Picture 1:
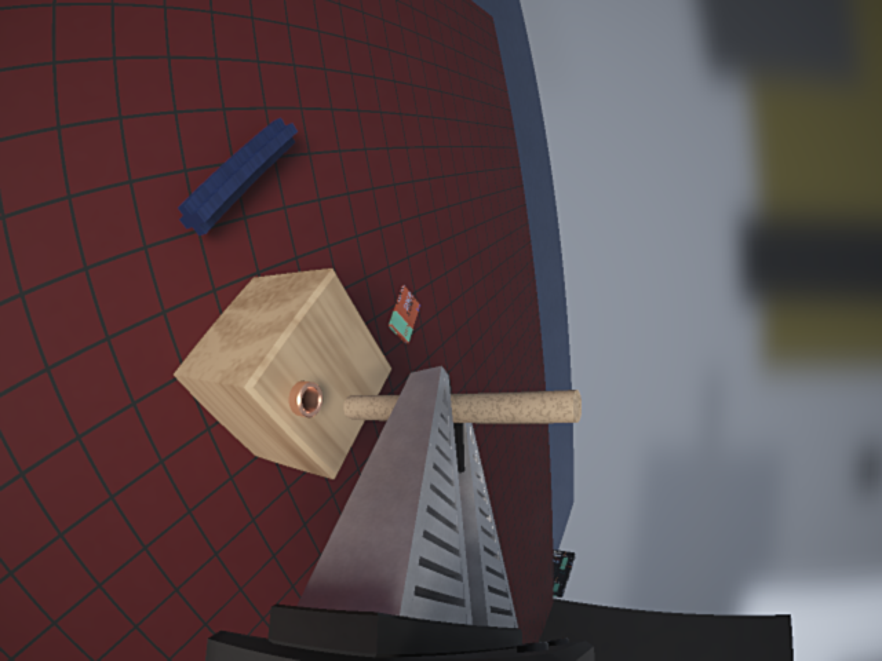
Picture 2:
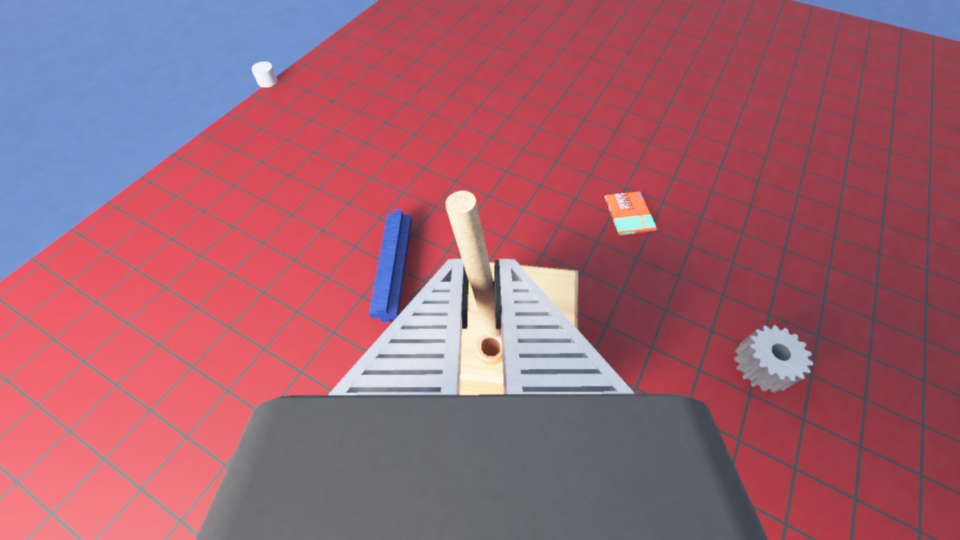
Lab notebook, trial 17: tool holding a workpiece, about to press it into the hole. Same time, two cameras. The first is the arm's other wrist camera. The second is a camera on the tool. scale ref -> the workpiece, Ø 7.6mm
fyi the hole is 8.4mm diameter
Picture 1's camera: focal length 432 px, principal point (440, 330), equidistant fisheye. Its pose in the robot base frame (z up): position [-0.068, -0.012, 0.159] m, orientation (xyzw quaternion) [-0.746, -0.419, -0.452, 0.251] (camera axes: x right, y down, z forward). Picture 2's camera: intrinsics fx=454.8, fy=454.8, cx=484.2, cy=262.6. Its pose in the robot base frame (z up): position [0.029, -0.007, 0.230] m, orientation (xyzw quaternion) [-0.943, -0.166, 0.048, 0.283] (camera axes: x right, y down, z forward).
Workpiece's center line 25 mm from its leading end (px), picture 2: (485, 294)
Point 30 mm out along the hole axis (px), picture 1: (383, 410)
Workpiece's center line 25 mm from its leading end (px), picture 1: (415, 408)
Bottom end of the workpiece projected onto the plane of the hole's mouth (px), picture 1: (312, 401)
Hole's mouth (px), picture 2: (491, 346)
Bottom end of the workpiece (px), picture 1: (352, 407)
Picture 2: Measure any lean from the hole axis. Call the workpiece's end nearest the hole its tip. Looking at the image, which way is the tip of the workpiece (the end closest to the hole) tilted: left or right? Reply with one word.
right
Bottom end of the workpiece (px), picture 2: (494, 328)
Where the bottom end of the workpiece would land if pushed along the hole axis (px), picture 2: (493, 346)
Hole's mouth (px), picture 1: (311, 400)
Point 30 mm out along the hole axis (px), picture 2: (492, 313)
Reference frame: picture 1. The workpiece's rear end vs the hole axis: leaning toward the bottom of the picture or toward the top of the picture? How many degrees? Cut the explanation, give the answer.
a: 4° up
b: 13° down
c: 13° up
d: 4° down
a
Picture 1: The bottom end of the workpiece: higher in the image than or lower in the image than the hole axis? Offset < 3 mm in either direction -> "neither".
neither
